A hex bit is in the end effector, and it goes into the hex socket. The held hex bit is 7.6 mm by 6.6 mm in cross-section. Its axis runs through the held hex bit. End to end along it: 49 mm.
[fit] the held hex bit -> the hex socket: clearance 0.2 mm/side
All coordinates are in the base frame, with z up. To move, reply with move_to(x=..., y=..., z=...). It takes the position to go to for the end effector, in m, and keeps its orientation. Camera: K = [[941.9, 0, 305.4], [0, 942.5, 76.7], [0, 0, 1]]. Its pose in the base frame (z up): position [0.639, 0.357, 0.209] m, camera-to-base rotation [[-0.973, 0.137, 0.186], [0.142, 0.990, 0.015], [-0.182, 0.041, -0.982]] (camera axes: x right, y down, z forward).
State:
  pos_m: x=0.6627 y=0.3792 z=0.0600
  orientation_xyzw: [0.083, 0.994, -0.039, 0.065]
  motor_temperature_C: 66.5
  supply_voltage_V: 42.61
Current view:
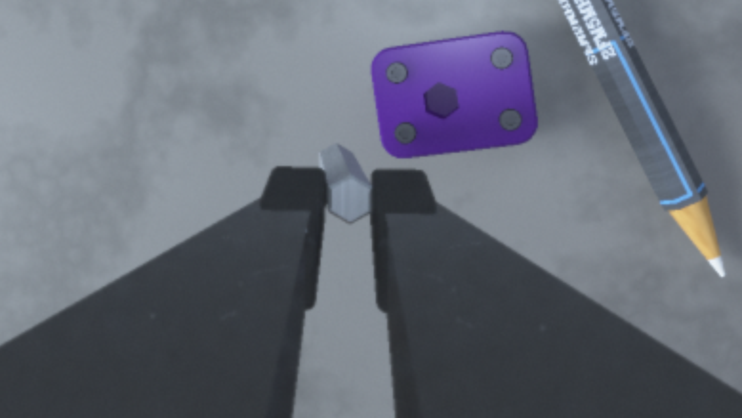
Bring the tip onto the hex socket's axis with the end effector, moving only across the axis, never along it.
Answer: move_to(x=0.6408, y=0.3706, z=0.0600)
